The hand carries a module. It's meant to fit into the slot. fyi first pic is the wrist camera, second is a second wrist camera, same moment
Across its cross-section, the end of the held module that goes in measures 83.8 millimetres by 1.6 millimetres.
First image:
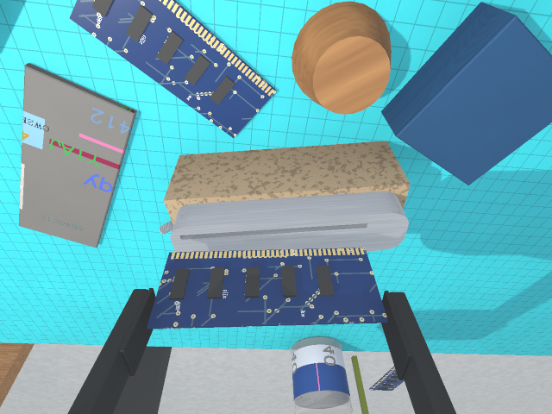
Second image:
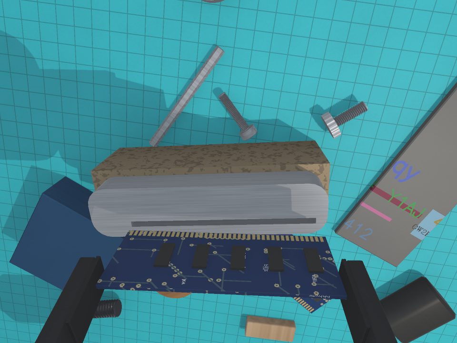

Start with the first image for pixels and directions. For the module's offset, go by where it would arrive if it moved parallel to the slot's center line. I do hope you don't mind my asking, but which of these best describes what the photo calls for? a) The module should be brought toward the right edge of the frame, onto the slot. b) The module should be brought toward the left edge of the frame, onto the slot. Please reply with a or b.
a
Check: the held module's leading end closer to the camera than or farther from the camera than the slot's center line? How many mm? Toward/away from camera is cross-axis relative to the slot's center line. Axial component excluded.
0.4 mm farther
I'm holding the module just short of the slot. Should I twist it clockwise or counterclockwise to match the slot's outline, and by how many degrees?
Counterclockwise, 3.3 degrees.
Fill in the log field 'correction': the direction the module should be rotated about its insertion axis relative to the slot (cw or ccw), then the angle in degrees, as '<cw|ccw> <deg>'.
ccw 3.3
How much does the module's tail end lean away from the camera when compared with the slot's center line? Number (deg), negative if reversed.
-1.5
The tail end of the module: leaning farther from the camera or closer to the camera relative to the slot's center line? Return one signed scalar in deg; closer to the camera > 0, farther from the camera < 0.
1.5
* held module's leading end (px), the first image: [267, 250]
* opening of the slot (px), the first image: [273, 231]
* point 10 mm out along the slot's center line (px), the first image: [273, 248]
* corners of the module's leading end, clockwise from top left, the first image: [174, 251], [360, 247], [359, 249], [174, 254]
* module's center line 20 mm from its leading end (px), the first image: [267, 290]
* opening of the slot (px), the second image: [221, 222]
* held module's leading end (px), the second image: [225, 234]
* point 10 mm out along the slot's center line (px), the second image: [219, 234]
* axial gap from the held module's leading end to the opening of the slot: 10.8 mm
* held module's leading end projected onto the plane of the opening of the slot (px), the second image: [227, 221]
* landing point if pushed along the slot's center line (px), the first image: [267, 232]
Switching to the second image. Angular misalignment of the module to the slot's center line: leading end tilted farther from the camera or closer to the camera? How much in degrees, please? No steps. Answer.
1.4° closer
